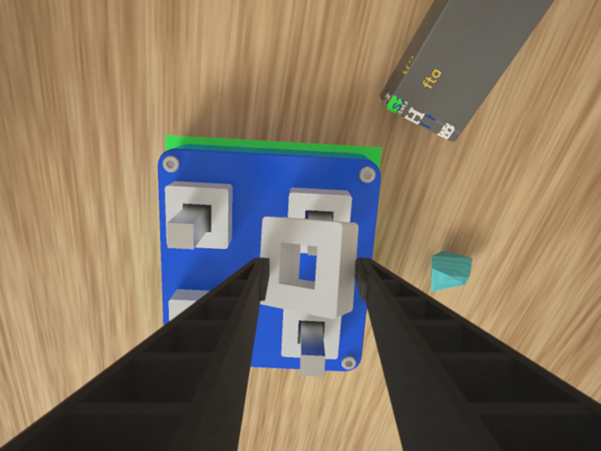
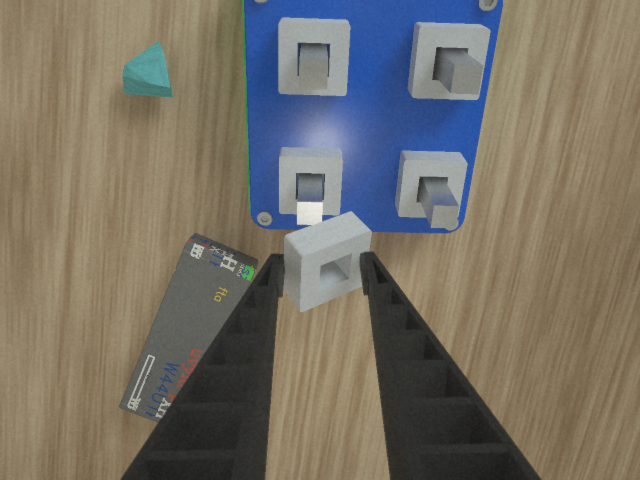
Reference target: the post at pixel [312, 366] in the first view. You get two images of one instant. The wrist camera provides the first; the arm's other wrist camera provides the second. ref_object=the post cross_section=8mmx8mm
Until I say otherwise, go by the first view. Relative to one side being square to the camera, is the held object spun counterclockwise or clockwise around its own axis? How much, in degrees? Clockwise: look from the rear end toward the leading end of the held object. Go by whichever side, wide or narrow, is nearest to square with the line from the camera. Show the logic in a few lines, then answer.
Across its leading end, its midline runs from (313, 304) to (319, 219)
Square to the camera, that would run from (323, 305) to (309, 220)
So it's rolled about 15° clockwise
Answer: 15 degrees clockwise

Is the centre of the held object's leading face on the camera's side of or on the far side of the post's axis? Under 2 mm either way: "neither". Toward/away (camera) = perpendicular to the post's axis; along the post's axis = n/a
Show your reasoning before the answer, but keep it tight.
The first view: leading end at (316, 262), post at (312, 366)
The second view: leading end at (317, 251), post at (313, 74)
Let g be the gap along the axis, d the offset away from the first view's camera, and s the offset to the right in the first view
s ≈ 3.1 mm
In the first view it looks -25.2 mm out along the axis: 0.56 g + 0.83 d - 0.02 s = -25.2
In the second view it looks 48.0 mm out along the axis: 0.21 g - 0.97 d + 0.1 s = 48.0
Solving: g = 21.2 mm, d = -44.6 mm
Answer: camera's side

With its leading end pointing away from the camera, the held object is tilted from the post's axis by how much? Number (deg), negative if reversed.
18

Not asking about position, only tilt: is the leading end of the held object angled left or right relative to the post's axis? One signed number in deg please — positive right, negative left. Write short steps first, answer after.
Leading end at (316, 262)
10 mm back along its center line: (296, 265)
If it were straight, that would be at (318, 277)
The difference has a component of 20.8 px left
At about 4.25 px/mm, that's 20.8 / 4.25 = 4.9 mm
Its rear end leans asin(4.9 / 10) = 29° that way, so its leading end points right
Answer: 29

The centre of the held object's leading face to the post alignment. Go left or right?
left

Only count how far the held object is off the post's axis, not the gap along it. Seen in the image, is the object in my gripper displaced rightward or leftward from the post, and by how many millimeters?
Rightward, 3.1 mm
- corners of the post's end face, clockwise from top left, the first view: (301, 355), (325, 356), (323, 377), (300, 375)
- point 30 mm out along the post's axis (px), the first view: (315, 433)
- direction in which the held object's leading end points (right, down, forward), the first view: [0.51, 0.00, 0.86]
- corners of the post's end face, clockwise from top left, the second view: (299, 59), (328, 60), (327, 89), (298, 88)
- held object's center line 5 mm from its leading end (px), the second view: (326, 262)
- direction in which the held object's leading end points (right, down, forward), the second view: [-0.52, -0.59, 0.62]
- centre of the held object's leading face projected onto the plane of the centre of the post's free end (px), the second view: (317, 218)
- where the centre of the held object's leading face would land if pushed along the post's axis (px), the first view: (314, 238)
